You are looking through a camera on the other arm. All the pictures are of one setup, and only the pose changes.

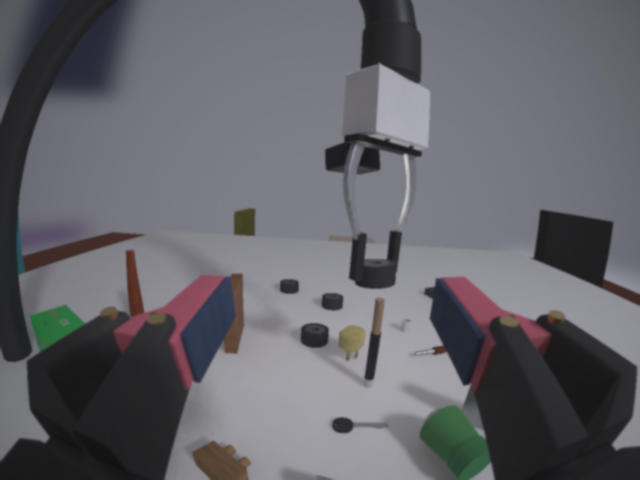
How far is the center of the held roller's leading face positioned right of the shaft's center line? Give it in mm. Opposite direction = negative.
-7
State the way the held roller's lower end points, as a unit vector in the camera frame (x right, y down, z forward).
[0.02, 0.99, 0.12]

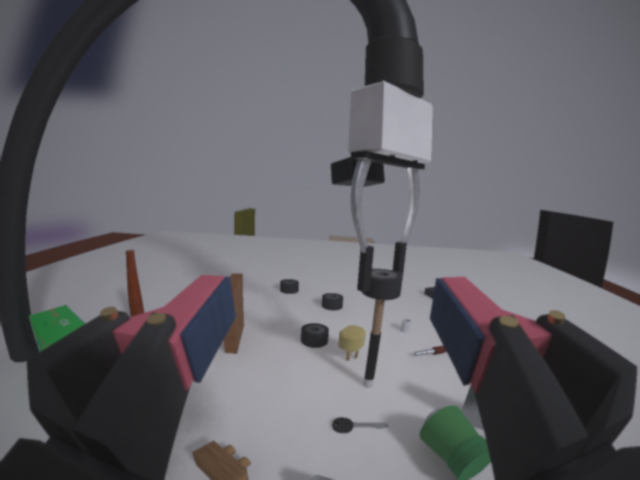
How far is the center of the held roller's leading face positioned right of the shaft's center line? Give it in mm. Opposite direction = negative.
0
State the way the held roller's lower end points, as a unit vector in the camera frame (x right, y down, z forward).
[-0.06, 0.98, 0.17]

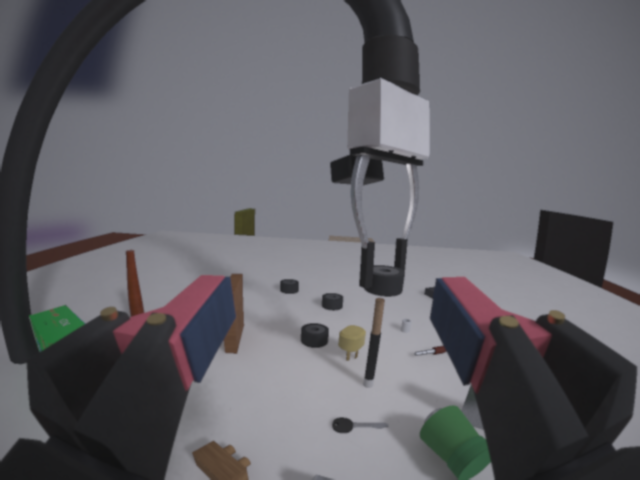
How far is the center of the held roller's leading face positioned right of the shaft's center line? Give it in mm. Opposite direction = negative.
1
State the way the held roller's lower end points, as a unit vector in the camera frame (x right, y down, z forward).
[-0.06, 0.98, 0.18]
